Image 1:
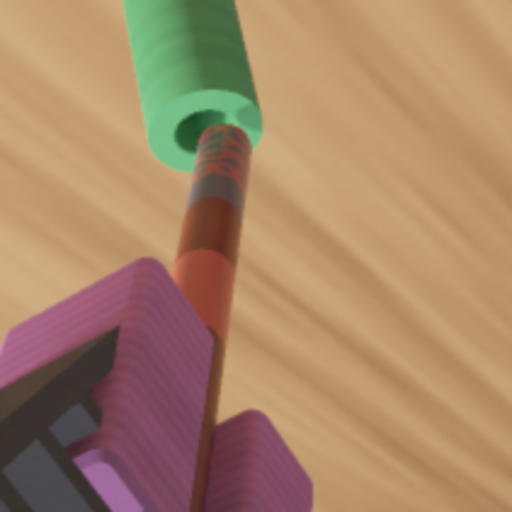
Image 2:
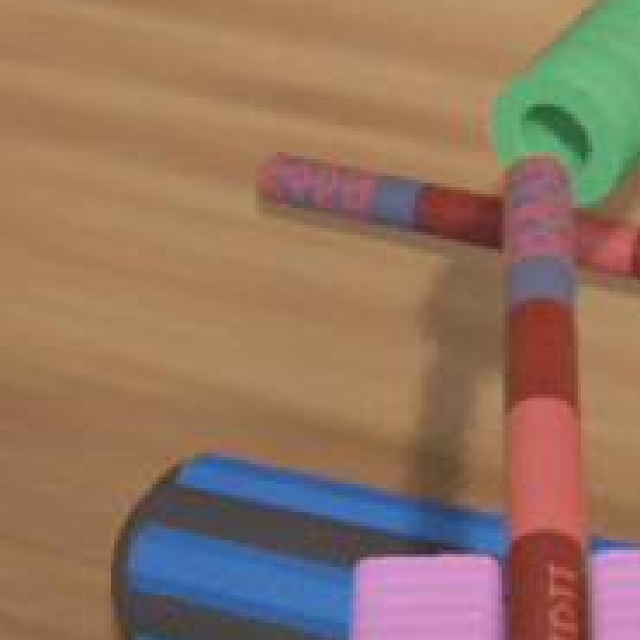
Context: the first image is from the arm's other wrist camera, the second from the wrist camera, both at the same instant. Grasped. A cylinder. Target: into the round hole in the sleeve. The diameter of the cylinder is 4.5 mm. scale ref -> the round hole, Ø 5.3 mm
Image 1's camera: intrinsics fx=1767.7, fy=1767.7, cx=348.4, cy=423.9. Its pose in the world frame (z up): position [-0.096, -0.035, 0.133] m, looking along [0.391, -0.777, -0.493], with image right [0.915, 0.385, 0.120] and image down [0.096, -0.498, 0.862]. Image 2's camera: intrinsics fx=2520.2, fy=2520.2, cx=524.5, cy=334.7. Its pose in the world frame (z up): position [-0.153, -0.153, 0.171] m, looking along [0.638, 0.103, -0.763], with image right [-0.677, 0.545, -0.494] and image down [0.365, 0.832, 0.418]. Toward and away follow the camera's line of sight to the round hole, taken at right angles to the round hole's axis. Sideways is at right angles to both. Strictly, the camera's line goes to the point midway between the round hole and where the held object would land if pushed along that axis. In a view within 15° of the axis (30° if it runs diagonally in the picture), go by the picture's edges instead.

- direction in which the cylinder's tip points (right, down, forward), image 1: [0.00, -0.50, 0.87]
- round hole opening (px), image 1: [206, 132]
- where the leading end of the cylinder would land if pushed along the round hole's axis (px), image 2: [553, 160]
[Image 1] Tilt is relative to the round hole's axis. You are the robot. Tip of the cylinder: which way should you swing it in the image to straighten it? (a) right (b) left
b
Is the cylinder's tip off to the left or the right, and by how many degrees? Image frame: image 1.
The right, 7.9°
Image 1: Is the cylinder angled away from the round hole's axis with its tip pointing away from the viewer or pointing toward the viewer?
away
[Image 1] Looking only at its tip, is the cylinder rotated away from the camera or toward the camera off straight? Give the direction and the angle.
Away from the camera, 27.4°
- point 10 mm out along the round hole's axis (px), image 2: [482, 211]
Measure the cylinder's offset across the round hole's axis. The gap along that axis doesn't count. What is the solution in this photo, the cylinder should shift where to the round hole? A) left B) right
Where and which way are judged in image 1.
A
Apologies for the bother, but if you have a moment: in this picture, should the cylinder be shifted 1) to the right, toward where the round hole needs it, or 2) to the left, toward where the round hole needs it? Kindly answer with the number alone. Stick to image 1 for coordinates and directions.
2
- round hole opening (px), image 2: [553, 140]
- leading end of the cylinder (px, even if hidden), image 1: [225, 146]
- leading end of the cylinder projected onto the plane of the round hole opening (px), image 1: [221, 125]
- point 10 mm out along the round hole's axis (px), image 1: [224, 220]
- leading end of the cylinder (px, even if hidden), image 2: [536, 176]
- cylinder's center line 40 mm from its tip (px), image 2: [545, 586]
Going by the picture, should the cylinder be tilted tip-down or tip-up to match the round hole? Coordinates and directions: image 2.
tip-down
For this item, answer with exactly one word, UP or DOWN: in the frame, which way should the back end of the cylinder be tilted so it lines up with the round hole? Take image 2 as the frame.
UP
